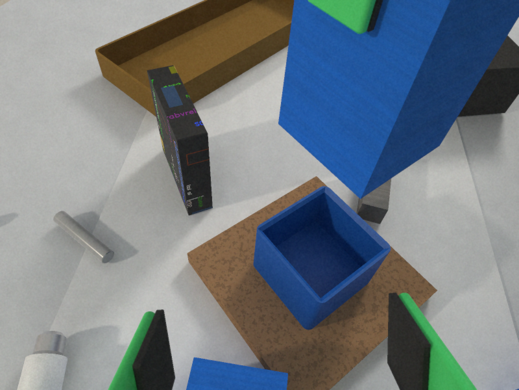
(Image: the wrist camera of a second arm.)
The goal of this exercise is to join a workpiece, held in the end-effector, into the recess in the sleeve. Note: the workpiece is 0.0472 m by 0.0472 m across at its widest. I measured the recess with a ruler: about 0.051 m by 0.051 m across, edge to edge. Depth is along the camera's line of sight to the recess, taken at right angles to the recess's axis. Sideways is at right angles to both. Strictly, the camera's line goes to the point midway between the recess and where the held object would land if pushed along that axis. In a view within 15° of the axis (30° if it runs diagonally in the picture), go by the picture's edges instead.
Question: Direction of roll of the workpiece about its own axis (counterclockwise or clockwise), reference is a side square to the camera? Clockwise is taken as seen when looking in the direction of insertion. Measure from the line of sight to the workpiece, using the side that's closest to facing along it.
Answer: clockwise
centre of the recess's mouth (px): (323, 238)
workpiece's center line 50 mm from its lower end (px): (400, 18)
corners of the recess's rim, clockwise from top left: (262, 229), (325, 190), (385, 247), (321, 296)
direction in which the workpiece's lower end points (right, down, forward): [-0.06, 0.60, 0.80]
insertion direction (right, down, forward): [-0.06, 0.60, 0.80]
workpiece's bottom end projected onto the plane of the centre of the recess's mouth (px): (320, 238)
